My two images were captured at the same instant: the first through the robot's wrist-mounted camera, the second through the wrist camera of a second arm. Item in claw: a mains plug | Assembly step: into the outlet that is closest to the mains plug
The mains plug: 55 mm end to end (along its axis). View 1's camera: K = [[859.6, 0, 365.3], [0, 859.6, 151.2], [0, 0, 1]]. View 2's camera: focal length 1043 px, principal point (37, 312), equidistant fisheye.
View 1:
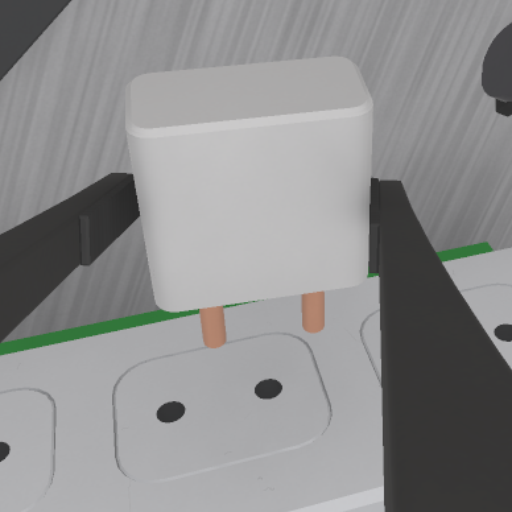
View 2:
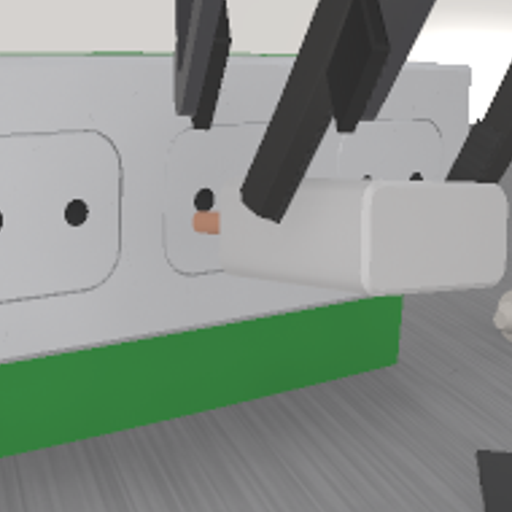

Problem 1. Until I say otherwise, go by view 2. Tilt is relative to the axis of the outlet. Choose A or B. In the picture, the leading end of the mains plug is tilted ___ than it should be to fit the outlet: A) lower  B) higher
A

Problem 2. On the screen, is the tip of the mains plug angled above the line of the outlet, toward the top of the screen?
No

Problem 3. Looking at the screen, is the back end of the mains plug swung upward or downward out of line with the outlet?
upward

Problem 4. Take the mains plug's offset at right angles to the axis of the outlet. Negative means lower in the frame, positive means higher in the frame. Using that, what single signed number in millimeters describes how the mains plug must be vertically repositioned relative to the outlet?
+5.0 mm

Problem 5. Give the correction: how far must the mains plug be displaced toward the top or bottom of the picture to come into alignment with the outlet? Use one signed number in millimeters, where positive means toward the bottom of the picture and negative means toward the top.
-5.0 mm

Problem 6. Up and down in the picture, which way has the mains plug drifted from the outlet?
Down

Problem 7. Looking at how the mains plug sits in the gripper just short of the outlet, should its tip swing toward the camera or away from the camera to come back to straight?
Its tip should swing 3° toward the camera.

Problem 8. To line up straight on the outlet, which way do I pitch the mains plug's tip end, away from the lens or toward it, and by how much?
Toward the lens, 3°

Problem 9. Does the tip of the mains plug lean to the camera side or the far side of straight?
It leans to the far side, by 3°.

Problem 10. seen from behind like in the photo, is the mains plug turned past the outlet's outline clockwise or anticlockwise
clockwise

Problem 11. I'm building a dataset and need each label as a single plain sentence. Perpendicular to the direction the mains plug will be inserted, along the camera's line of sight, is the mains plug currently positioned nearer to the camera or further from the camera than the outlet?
It is positioned nearer to the camera.

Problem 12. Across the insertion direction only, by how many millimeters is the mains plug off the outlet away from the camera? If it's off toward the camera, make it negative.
-9.5 mm

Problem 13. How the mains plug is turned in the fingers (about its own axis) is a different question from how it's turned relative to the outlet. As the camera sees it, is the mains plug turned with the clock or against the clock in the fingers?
against
